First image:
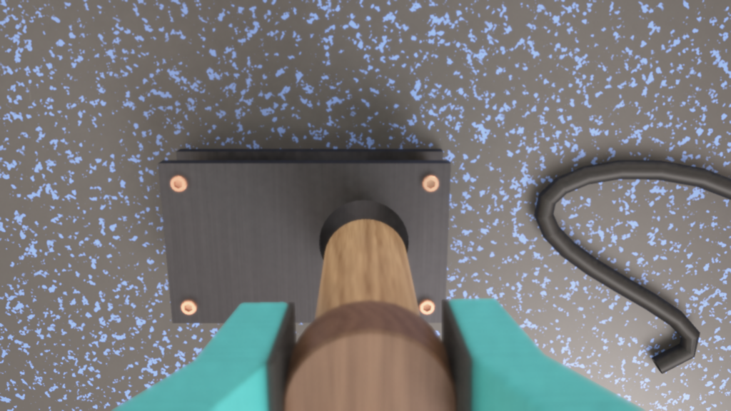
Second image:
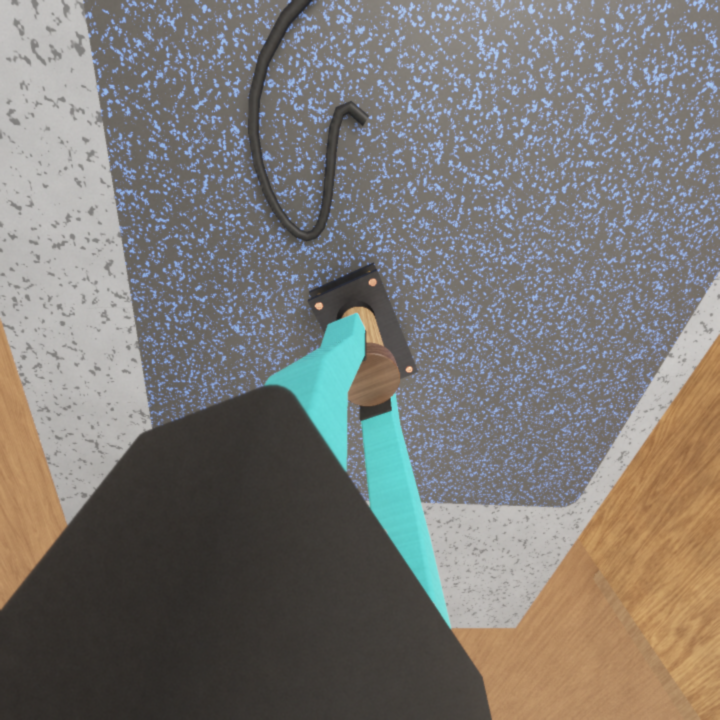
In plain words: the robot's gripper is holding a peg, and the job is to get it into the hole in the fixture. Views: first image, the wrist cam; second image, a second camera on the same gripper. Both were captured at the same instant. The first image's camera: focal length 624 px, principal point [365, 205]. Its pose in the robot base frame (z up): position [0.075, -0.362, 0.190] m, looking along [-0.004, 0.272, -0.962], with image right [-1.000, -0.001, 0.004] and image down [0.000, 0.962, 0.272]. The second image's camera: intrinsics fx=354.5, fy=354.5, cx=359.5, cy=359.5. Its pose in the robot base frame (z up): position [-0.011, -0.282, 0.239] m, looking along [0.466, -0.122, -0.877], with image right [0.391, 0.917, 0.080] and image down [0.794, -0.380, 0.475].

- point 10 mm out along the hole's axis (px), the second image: [357, 325]
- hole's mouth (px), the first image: [363, 243]
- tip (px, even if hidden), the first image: [365, 255]
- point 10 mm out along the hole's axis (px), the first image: [363, 255]
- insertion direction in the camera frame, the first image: [0.00, -0.27, 0.96]
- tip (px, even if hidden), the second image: [358, 322]
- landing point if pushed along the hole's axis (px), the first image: [365, 246]
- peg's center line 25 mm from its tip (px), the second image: [361, 338]
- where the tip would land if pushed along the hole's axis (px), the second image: [357, 317]
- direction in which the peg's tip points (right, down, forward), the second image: [-0.08, -0.47, 0.88]
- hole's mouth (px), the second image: [356, 319]
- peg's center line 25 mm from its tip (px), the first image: [366, 292]
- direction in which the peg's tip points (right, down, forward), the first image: [-0.01, -0.27, 0.96]
